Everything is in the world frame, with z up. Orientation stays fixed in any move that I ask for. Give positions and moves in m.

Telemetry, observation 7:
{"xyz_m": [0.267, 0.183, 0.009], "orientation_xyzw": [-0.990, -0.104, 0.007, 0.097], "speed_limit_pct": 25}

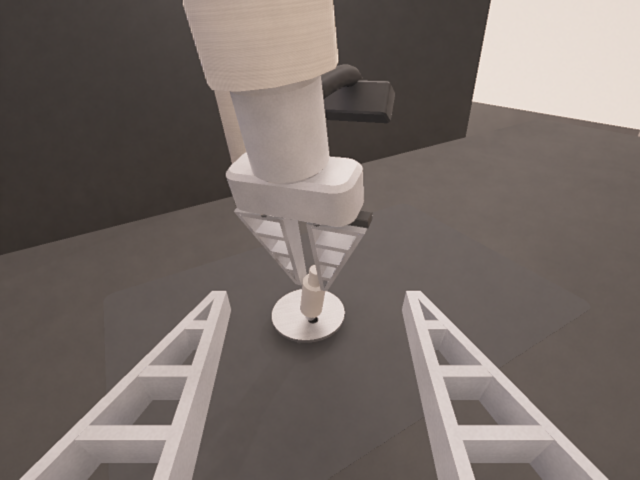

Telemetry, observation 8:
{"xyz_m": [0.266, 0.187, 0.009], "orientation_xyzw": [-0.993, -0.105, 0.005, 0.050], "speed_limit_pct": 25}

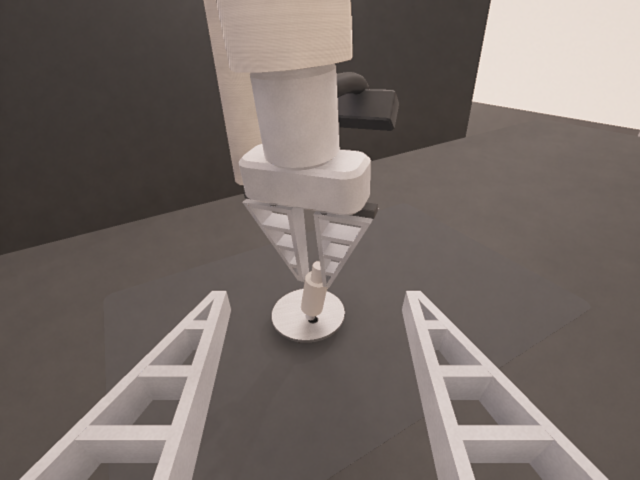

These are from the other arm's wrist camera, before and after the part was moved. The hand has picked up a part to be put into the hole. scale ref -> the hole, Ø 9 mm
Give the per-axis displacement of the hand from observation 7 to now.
[-0.001, 0.004, 0.000]
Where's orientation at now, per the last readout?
[-0.993, -0.105, 0.005, 0.050]
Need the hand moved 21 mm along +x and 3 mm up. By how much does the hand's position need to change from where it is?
[0.021, 0.000, 0.003]
